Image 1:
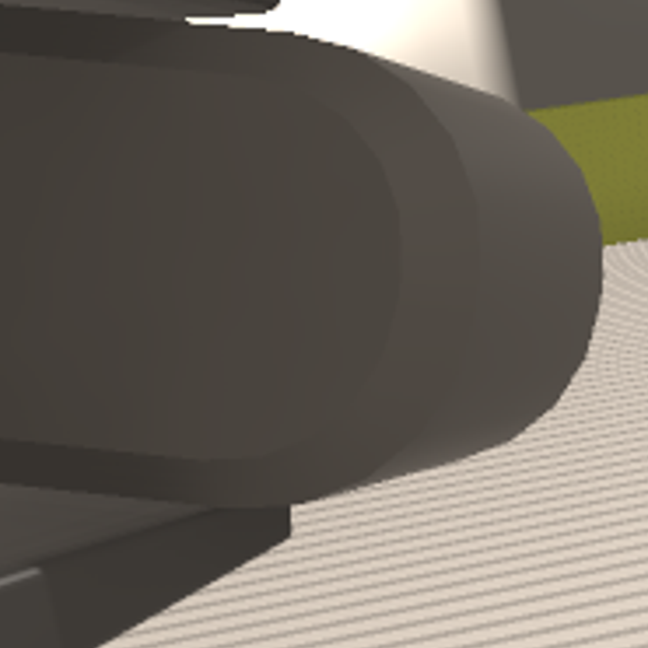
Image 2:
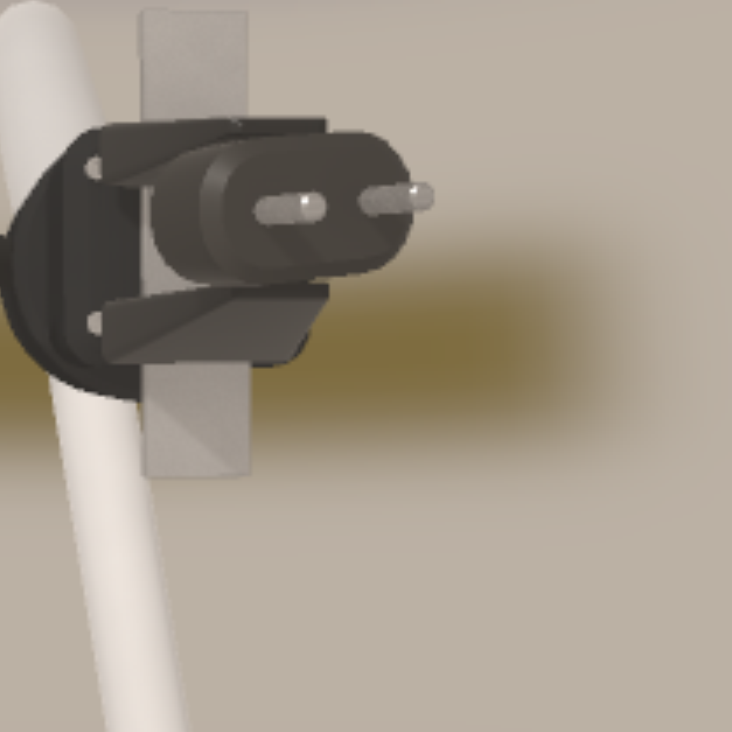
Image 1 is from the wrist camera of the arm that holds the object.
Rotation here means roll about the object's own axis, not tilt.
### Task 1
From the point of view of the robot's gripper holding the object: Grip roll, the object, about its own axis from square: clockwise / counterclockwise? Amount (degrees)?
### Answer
clockwise, 6°
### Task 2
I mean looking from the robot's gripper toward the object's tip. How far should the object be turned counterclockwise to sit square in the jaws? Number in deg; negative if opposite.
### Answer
6
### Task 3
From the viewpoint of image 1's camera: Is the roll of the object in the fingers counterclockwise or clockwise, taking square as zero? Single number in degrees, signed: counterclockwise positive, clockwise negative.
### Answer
-6
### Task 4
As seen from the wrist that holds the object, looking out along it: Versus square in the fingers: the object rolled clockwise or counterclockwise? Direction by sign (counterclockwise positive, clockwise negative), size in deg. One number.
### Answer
-6
